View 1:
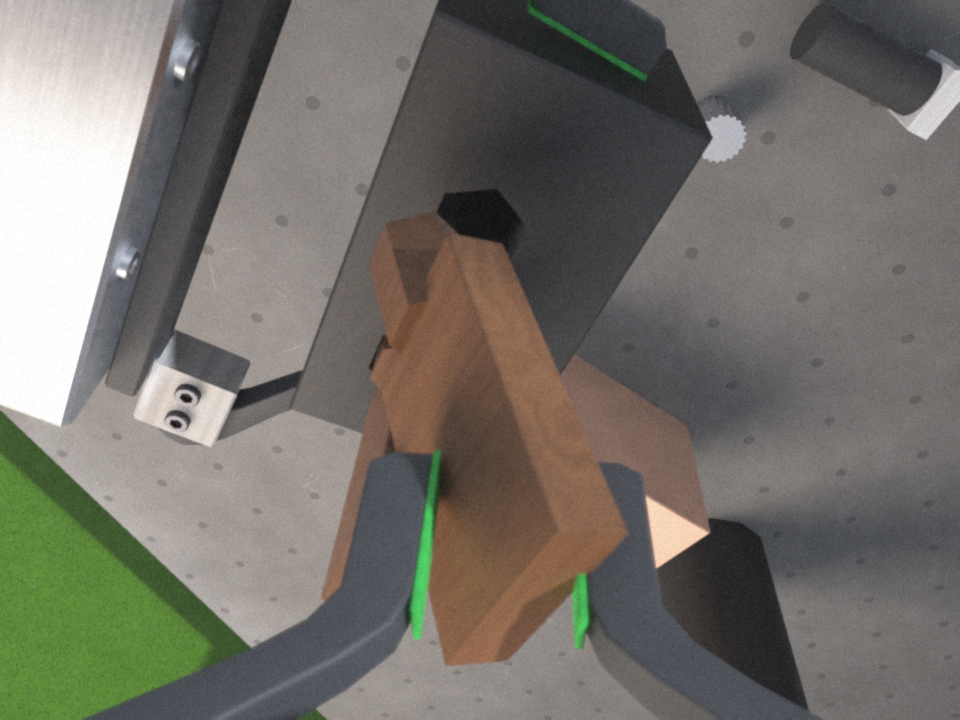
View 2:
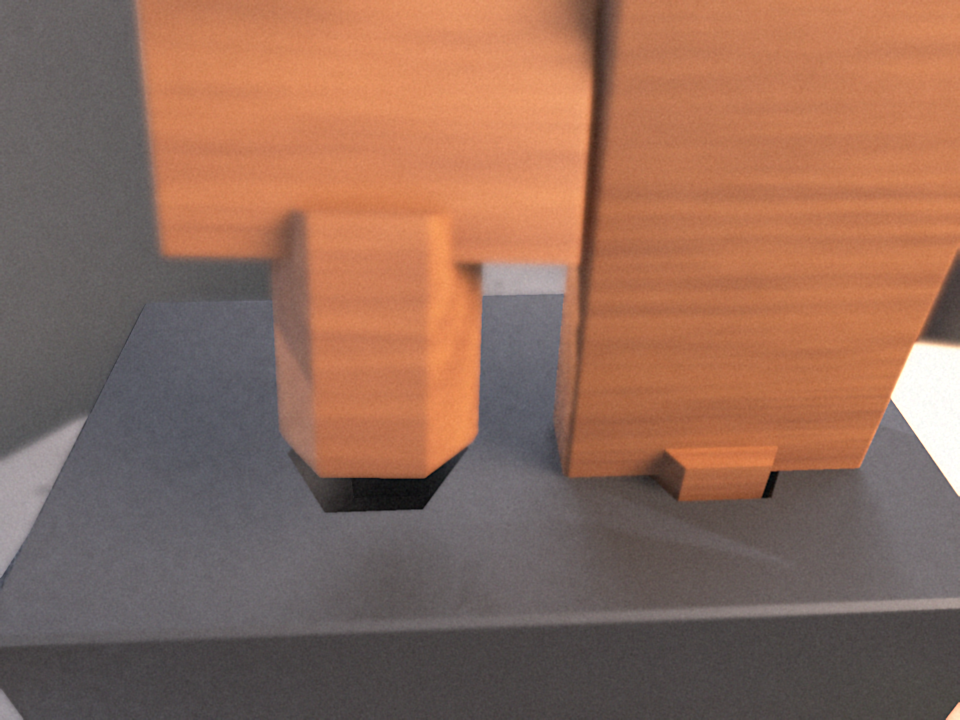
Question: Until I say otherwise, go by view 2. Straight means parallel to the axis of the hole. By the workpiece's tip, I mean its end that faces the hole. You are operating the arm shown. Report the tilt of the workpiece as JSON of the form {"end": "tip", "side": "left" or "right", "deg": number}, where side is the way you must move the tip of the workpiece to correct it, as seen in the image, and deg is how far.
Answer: {"end": "tip", "side": "right", "deg": 5}
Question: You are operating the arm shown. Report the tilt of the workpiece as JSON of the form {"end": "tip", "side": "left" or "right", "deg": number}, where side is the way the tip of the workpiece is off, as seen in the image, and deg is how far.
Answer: {"end": "tip", "side": "left", "deg": 5}
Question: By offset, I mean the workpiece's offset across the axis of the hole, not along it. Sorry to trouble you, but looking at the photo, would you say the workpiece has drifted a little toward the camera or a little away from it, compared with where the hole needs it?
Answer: toward
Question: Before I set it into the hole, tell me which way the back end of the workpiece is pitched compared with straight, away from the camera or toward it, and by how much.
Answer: Away from the camera by 20°
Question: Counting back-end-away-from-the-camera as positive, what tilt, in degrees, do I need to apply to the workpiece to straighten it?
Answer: -20 degrees
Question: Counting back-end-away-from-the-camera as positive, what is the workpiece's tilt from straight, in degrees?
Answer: 20 degrees
